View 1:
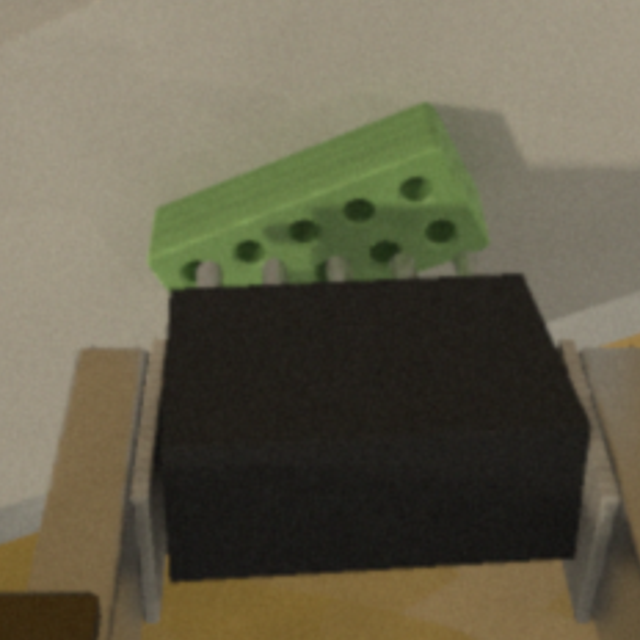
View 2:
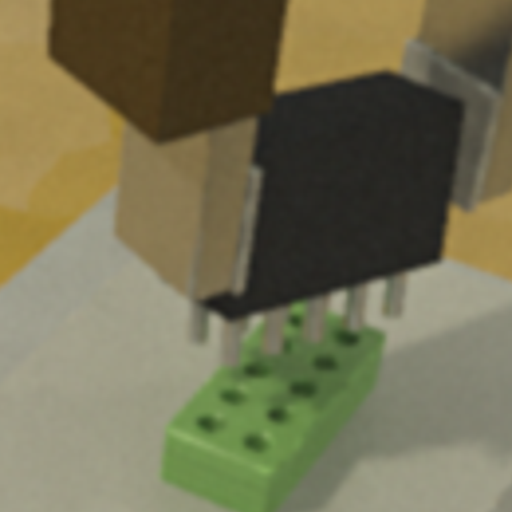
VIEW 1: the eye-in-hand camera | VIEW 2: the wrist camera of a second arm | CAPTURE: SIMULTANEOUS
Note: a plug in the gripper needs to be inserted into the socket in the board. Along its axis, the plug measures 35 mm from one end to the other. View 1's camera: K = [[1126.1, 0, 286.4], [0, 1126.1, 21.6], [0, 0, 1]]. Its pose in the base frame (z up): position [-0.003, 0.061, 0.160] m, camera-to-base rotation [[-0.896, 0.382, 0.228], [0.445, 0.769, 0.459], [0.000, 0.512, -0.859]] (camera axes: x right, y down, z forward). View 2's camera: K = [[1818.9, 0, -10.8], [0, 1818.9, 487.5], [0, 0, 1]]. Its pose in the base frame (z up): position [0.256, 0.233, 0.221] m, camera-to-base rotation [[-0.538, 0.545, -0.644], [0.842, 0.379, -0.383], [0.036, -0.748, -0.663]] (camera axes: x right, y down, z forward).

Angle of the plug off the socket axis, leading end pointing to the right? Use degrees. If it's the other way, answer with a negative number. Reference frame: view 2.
+4
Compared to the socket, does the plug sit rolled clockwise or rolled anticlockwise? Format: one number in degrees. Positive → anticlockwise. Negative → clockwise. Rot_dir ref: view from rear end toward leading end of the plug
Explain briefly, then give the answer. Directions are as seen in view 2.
Across its leading end, its midline runs from (205, 353) to (381, 302)
Matched to the socket, that would run from (246, 372) to (340, 286)
So it's rolled about 26° clockwise
Answer: -26
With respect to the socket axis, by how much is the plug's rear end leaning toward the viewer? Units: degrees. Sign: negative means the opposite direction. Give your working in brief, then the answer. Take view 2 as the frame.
Leading end at (295, 327)
30 mm back along its center line: (316, 142)
If it were straight, that would be at (326, 158)
The difference has a component of 17.1 px away from the viewer
At about 3.54 px/mm, that's 17.1 / 3.54 = 4.8 mm
Its rear end leans asin(4.8 / 30) = 9° that way, so its leading end points toward the viewer
Answer: -9
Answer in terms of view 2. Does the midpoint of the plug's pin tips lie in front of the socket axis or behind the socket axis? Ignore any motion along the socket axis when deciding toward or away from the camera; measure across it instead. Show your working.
View 2: leading end at (295, 327), socket at (280, 377)
View 1: leading end at (337, 293), socket at (317, 254)
Let g be the gap along the axis, d the offset away from view 2's camera, and s the offset to the right in view 2
s ≈ 1.0 mm
In view 2 it looks 8.0 mm out along the axis: 0.8 g + 0.6 d = 8.0
In view 1 it looks 4.9 mm out along the axis: 0.68 g - 0.51 d + 0.53 s = 4.9
Solving: g = 8.2 mm, d = 2.4 mm
Answer: Behind
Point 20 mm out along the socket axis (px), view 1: (321, 371)
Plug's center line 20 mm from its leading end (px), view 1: (357, 400)
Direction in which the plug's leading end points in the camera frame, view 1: [-0.07, -0.37, 0.93]
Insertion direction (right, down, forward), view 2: [-0.04, 0.75, 0.66]
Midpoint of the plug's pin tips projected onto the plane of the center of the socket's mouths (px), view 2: (288, 369)
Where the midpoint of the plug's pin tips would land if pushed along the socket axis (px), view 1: (335, 248)
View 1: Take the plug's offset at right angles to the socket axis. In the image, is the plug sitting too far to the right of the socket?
Yes
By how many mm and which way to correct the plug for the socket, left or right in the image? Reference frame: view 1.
2.4 mm left
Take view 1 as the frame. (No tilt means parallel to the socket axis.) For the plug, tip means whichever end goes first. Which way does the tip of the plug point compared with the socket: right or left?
Left
